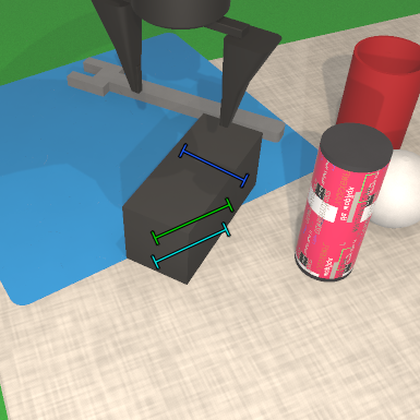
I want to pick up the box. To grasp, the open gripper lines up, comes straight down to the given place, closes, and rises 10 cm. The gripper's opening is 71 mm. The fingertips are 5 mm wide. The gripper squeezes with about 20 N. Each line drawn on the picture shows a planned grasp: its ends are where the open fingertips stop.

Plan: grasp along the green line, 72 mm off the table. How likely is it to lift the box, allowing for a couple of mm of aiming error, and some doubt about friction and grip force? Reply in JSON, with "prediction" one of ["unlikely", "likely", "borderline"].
{"prediction": "unlikely"}
